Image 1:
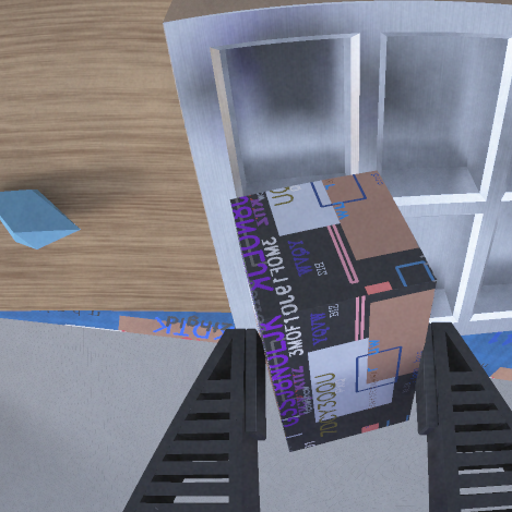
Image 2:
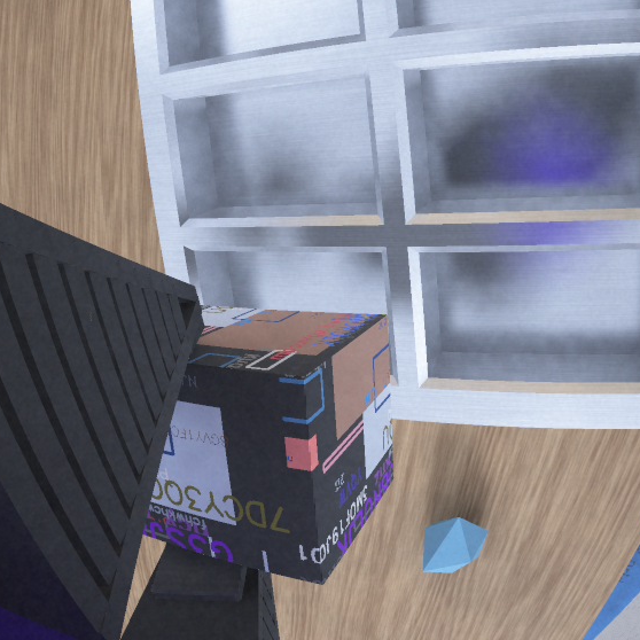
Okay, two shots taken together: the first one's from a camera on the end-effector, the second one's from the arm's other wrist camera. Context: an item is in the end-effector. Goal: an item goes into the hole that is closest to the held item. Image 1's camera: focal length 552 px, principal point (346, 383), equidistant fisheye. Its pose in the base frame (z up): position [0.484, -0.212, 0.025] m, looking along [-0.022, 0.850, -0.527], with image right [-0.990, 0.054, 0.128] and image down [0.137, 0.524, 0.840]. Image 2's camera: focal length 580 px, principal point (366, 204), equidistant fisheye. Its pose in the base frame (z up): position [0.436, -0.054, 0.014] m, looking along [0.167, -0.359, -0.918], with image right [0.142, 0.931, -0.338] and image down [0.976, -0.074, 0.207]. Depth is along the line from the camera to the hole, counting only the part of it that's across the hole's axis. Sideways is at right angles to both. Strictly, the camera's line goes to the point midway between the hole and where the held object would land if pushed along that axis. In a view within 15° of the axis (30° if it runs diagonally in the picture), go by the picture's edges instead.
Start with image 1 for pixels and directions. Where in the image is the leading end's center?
(311, 269)
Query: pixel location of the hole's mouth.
(292, 134)
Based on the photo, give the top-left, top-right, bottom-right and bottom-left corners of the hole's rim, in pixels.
(218, 53), (351, 40), (352, 204), (246, 215)
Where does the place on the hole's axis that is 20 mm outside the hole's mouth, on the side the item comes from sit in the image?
(297, 175)
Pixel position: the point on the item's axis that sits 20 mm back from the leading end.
(333, 332)
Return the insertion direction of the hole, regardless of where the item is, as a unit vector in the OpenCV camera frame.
[-0.13, -0.84, 0.53]
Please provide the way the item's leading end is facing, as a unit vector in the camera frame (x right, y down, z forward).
[-0.28, -0.82, 0.49]
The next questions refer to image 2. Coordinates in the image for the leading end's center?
(257, 387)
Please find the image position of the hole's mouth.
(284, 314)
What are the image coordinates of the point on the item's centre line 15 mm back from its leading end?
(214, 414)
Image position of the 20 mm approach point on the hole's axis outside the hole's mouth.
(245, 345)
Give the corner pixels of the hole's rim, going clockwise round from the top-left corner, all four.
(189, 252), (378, 254), (390, 379), (210, 360)
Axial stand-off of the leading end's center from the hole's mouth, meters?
0.039 m
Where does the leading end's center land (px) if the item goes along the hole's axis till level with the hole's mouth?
(335, 313)
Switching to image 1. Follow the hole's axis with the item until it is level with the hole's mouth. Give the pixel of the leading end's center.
(300, 175)
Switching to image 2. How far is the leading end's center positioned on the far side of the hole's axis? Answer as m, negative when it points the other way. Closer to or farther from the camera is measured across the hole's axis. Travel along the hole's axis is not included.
-0.012
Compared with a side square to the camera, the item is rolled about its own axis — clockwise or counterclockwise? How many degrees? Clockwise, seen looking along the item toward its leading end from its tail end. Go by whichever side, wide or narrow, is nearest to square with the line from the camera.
34° clockwise
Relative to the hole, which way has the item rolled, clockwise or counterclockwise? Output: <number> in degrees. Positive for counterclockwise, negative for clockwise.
0
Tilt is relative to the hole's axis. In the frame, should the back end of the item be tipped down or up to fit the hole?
down
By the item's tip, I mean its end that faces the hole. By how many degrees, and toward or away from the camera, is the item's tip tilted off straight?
7 degrees, away from the camera.
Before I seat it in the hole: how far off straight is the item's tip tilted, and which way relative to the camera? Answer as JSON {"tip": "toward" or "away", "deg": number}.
{"tip": "away", "deg": 7}
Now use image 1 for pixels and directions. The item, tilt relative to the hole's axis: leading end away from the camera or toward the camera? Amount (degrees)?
1° toward
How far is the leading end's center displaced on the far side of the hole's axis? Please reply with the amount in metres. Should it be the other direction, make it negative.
0.015
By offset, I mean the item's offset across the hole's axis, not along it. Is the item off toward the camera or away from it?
away
